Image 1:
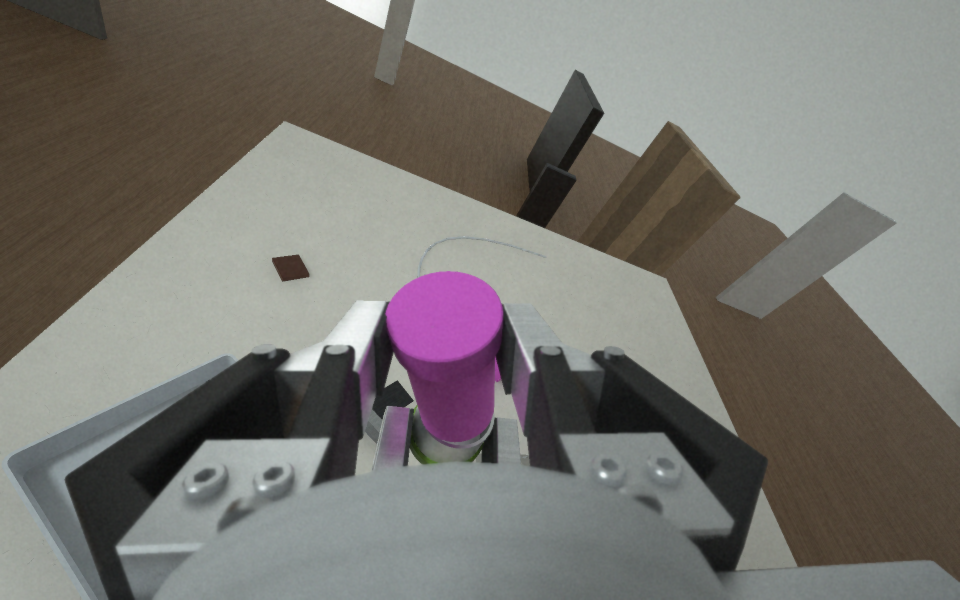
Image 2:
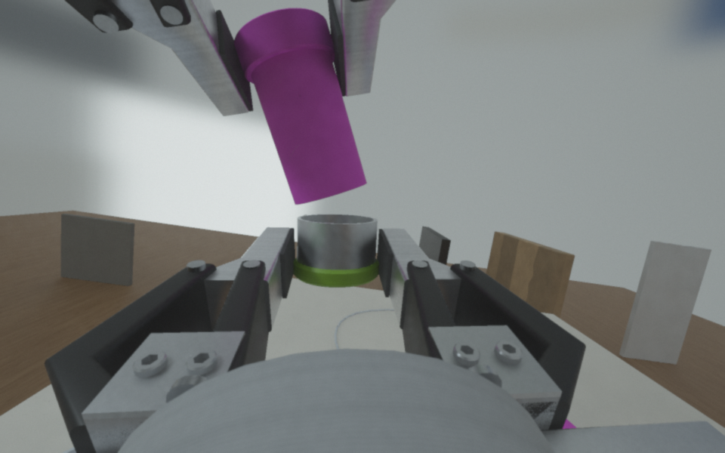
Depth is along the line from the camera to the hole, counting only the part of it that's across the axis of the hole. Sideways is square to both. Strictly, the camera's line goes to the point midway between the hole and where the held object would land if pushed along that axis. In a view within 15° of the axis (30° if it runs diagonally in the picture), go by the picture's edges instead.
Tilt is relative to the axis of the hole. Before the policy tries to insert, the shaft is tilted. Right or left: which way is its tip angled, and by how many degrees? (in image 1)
Right, 16 degrees
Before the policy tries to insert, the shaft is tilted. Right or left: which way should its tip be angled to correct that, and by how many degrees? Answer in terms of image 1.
Left, 16 degrees
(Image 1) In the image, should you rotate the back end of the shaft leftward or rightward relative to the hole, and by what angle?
Rightward, 16°
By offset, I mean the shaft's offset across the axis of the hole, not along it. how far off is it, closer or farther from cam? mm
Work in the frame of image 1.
closer, 4.6 mm
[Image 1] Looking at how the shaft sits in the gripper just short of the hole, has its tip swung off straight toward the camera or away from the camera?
Its tip has swung 10° away from the camera.
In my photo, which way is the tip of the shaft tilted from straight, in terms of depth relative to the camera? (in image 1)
Away from the camera
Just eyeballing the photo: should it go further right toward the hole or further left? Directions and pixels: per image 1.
It should go further right.
